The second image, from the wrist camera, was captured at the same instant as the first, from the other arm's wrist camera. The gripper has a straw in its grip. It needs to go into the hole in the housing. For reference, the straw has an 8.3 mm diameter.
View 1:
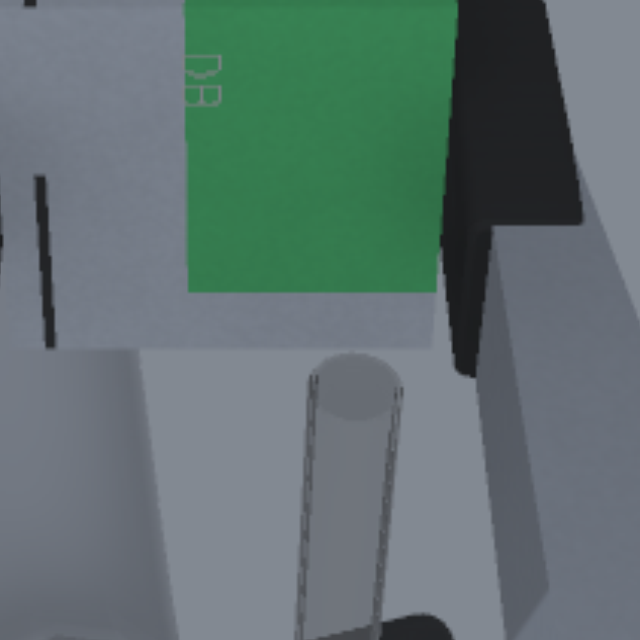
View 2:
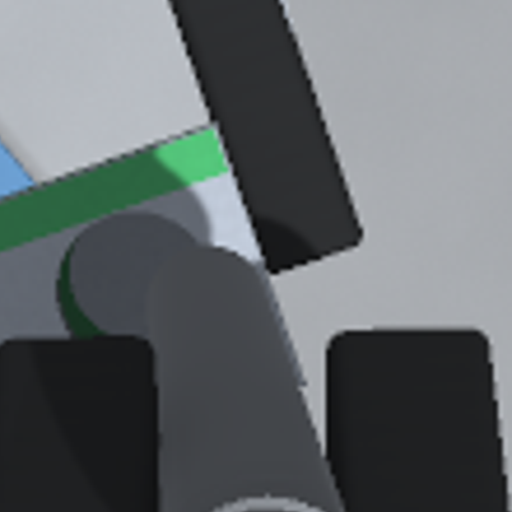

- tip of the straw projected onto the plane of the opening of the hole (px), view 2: (204, 293)
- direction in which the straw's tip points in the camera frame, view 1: [0.01, -0.78, -0.63]
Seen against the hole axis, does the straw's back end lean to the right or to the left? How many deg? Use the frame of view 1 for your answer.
1° left
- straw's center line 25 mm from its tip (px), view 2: (218, 361)
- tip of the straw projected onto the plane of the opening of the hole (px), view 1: (361, 255)
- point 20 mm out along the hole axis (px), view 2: (131, 306)
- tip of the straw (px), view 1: (355, 388)
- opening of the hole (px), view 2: (135, 290)
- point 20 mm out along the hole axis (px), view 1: (300, 444)
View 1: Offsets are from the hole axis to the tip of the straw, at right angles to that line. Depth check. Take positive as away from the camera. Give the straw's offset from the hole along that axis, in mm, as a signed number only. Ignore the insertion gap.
+2
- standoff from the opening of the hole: 15 mm
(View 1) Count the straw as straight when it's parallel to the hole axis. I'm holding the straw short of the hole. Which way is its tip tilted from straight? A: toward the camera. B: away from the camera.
A
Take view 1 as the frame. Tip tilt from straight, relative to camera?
5° toward the camera.
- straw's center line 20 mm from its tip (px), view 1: (344, 532)
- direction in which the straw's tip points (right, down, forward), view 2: [-0.04, -0.16, 0.99]
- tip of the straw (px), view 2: (206, 305)
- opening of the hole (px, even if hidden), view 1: (305, 270)
